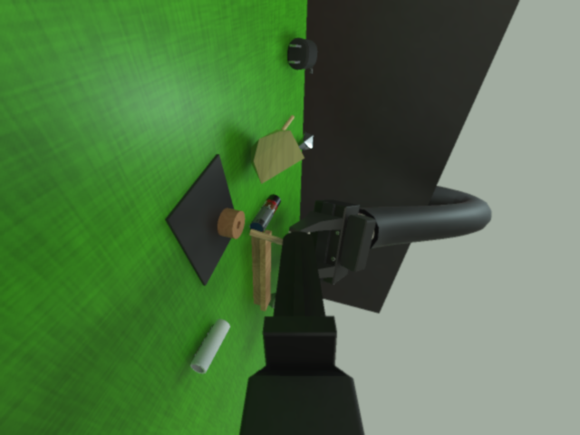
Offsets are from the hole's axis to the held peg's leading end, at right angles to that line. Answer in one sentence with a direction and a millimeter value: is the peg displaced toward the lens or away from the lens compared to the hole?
It is displaced 5.7 mm toward the lens.
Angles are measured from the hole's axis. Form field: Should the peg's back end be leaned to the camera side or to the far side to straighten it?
The back end should be leaned 14° to the camera side.
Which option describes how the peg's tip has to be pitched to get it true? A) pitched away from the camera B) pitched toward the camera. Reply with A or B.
A
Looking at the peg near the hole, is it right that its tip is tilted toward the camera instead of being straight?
Yes
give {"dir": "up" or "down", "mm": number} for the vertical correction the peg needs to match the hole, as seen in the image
{"dir": "up", "mm": 3.1}
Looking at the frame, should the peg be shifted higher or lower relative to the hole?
Higher
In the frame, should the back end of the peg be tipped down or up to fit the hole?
up
